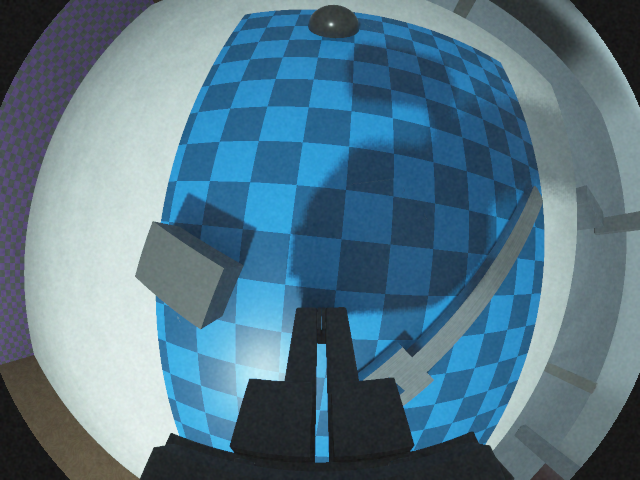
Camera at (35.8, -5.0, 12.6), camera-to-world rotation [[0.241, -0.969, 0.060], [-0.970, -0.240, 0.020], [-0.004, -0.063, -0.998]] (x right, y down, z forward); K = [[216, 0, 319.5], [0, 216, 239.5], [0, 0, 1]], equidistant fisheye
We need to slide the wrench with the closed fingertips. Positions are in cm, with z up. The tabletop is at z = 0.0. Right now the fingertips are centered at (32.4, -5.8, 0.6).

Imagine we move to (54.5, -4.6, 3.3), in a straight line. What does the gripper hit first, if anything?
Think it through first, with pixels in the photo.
Path of the gripper's tip: (321, 315) to (373, 19)
Height above the table: 0.6 cm to 3.3 cm
Nothing is in the way.
Answer: Nothing
